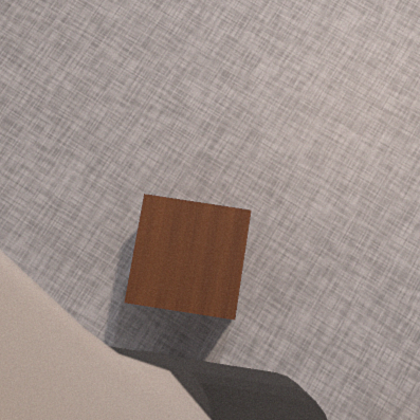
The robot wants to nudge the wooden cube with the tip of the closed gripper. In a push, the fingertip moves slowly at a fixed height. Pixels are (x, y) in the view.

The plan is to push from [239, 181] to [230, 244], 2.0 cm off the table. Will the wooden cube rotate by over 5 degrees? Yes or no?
Yes
